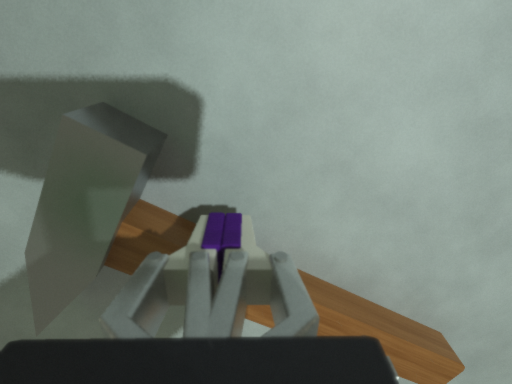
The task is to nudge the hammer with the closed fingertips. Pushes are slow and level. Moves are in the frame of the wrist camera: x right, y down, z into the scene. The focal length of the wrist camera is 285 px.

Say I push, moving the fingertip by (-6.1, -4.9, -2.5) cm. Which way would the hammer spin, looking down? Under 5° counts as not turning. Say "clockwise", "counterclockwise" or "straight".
counterclockwise
